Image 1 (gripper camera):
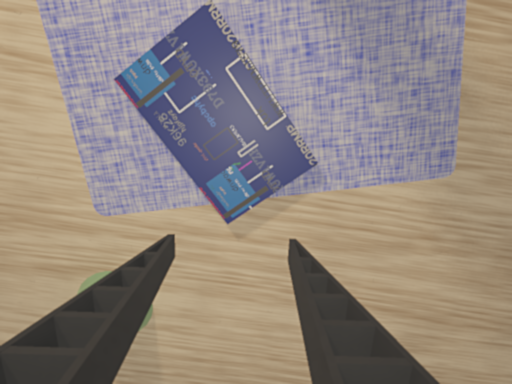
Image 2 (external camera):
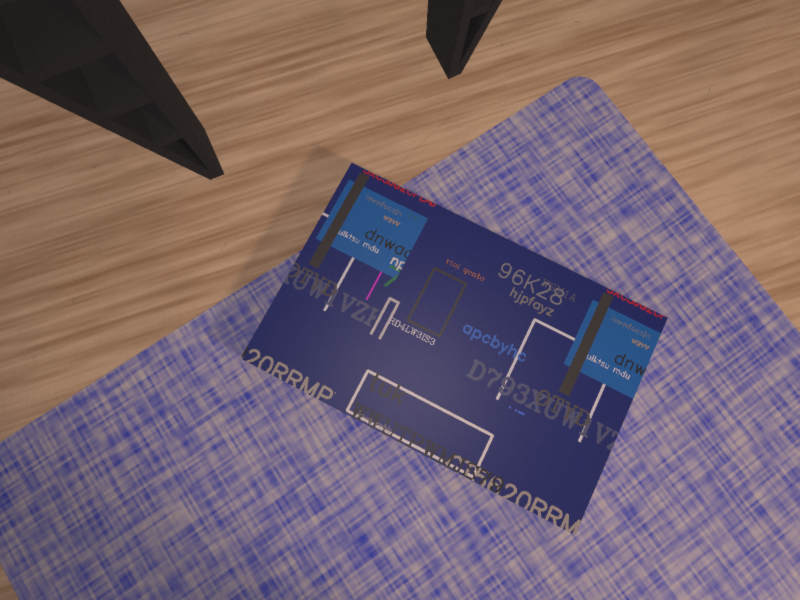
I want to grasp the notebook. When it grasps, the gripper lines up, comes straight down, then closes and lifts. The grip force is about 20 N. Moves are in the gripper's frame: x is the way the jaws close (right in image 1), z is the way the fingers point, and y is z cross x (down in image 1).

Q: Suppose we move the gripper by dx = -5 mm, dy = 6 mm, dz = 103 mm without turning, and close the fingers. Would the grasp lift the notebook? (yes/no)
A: no

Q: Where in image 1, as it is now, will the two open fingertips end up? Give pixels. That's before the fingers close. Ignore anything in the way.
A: [199, 202] and [270, 205]

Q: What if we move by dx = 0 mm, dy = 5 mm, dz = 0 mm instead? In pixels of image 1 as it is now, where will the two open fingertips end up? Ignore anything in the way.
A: [175, 252] and [287, 256]

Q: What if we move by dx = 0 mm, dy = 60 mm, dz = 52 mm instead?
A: [194, 284] and [275, 287]

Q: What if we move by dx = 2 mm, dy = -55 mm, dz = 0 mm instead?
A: [175, 150] and [299, 155]

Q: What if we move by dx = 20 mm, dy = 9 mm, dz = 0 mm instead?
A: [208, 260] and [319, 264]
